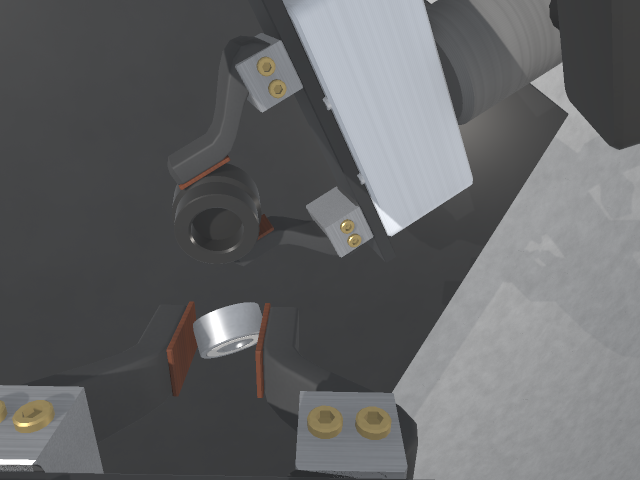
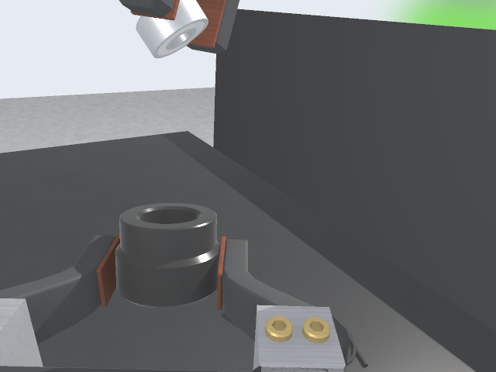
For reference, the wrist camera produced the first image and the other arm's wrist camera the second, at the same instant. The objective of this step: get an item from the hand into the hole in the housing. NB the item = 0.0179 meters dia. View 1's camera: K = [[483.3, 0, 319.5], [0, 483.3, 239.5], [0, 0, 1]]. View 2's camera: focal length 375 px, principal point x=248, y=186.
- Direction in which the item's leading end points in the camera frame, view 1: [-0.35, -0.88, 0.33]
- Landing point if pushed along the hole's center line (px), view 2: x=181, y=219
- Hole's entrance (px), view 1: x=217, y=231
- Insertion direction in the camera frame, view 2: [-0.04, 0.98, 0.20]
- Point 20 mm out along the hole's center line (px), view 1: x=217, y=265
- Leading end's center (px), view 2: x=181, y=39

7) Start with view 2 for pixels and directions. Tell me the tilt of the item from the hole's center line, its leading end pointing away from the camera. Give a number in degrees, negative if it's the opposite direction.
-9
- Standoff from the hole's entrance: 51.2 mm
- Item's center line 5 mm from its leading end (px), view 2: x=170, y=22
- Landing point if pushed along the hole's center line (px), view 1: x=223, y=215
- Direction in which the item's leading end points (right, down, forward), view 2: [0.54, 0.83, 0.15]
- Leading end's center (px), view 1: x=226, y=316

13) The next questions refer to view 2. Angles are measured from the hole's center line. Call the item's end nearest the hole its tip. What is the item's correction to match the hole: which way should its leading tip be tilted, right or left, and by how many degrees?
Left, 34 degrees
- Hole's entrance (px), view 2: x=169, y=214

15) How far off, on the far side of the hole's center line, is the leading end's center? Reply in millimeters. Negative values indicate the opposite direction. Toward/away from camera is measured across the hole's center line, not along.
-6.1

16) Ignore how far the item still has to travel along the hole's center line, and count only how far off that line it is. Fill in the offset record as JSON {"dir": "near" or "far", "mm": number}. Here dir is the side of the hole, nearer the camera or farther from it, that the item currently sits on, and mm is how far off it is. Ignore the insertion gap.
{"dir": "near", "mm": 6.1}
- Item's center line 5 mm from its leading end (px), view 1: x=231, y=334

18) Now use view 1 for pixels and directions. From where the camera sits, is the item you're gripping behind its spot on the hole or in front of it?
In front

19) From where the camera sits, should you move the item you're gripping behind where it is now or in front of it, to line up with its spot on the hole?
Behind
